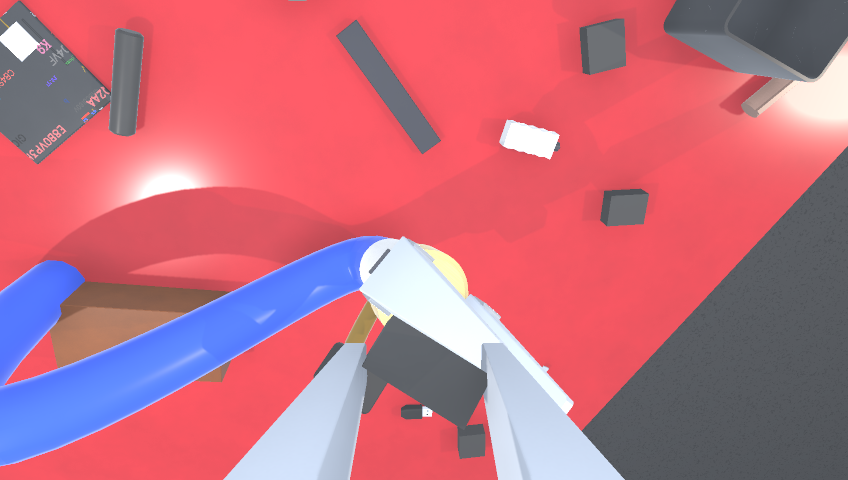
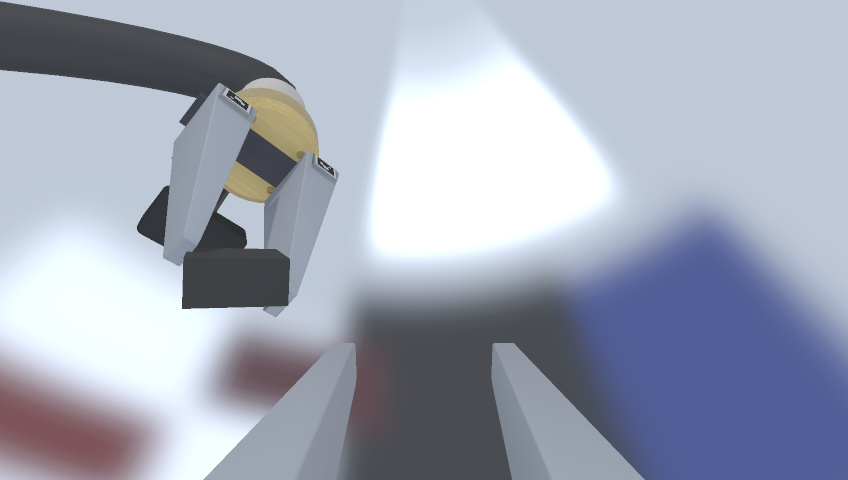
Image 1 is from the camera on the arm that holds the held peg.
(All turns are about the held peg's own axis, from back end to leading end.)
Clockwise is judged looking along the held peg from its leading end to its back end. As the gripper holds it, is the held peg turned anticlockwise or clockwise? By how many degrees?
31° anticlockwise
